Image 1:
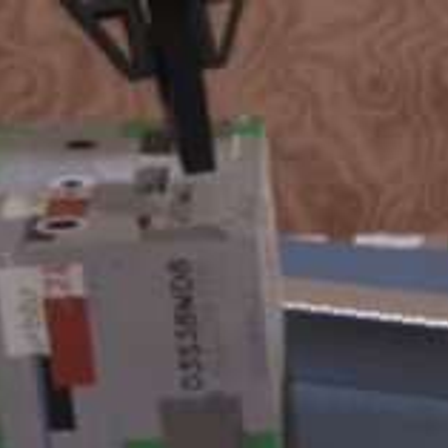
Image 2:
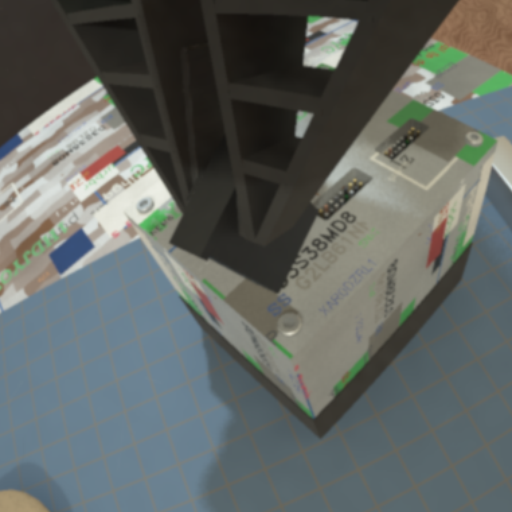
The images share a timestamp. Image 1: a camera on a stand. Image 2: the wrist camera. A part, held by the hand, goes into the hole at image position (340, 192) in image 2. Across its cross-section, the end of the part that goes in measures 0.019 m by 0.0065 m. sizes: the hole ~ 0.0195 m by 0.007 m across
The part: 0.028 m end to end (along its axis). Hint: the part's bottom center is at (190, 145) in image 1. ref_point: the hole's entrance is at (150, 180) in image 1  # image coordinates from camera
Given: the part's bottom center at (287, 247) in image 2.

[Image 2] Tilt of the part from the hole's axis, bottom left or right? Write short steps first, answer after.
Bottom at (287, 247)
20 mm back along its center line: (239, 209)
If it were straight, that would be at (268, 178)
The difference has a component of 32.6 px left
At about 5.93 px/mm, that's 32.6 / 5.93 = 5.5 mm
Its top leans asin(5.5 / 20) = 16° that way, so its bottom points right
Answer: Right

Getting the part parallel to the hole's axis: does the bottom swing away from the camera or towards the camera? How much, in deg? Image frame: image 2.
14° towards

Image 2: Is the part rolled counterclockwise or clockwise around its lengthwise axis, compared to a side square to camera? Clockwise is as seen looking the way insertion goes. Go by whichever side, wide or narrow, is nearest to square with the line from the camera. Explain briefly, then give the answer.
Across its bottom, its midline runs from (266, 289) to (307, 206)
Square to the camera, that would run from (258, 283) to (316, 210)
So it's rolled about 14° counterclockwise
Answer: Counterclockwise

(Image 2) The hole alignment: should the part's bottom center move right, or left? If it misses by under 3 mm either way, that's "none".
Right

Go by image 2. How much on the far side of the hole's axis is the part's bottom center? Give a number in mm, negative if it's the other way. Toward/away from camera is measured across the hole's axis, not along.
-26.4

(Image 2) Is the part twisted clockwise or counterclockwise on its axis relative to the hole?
Counterclockwise
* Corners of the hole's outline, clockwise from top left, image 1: (135, 167), (169, 166), (165, 193), (130, 195)
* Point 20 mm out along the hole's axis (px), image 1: (139, 85)
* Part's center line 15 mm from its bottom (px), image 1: (182, 83)
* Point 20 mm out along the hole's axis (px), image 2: (334, 134)
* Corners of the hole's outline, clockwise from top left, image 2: (306, 208), (353, 166), (374, 177), (326, 221)
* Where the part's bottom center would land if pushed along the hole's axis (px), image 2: (297, 285)
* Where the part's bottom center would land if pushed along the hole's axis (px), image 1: (198, 218)

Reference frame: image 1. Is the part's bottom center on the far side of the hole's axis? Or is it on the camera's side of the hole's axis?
Camera's side

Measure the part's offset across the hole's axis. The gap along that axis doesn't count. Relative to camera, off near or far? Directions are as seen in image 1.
Near
